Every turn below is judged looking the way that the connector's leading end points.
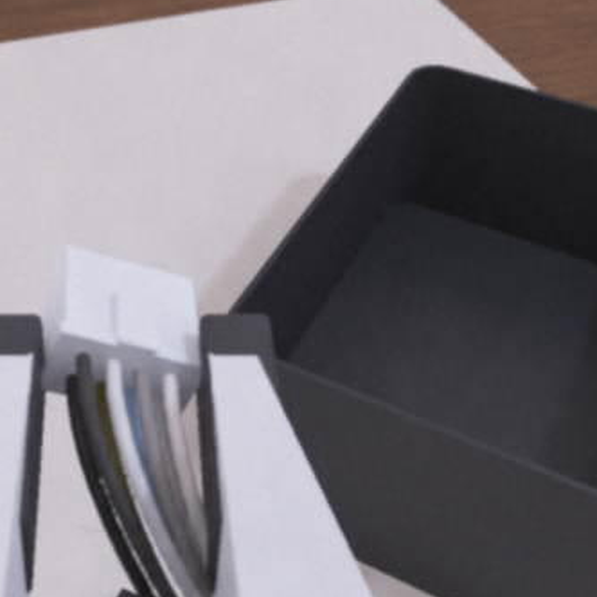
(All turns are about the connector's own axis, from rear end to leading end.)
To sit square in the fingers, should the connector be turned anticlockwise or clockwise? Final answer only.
Anticlockwise
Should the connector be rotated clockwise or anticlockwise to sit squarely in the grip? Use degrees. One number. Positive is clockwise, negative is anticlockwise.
-21
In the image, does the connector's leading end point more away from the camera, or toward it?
Away
